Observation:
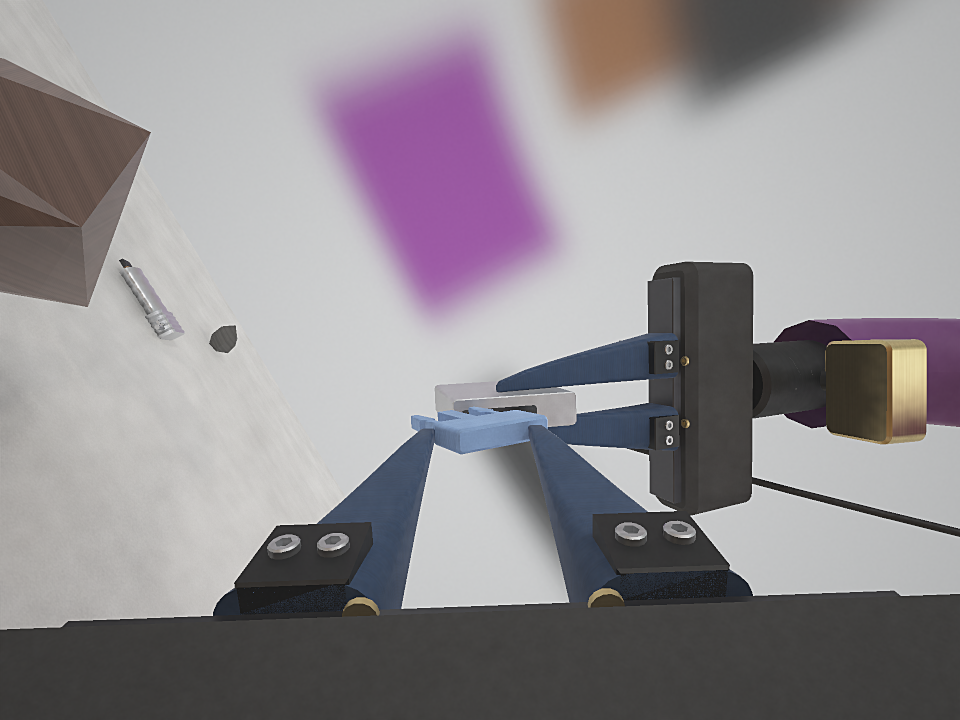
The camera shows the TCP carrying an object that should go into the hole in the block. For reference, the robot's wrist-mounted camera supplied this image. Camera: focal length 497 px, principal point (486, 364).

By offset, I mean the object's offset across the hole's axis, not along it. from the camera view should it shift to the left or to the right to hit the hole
to the right
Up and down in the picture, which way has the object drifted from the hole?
Up
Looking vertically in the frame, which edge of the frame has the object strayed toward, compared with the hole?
The top edge
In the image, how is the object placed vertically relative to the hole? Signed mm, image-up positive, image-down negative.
+1 mm
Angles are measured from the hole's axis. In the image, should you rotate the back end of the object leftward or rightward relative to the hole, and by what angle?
Leftward, 18°
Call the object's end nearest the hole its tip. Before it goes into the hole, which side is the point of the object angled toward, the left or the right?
It's angled toward the left.
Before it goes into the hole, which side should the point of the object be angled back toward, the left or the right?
It should be angled back toward the right.
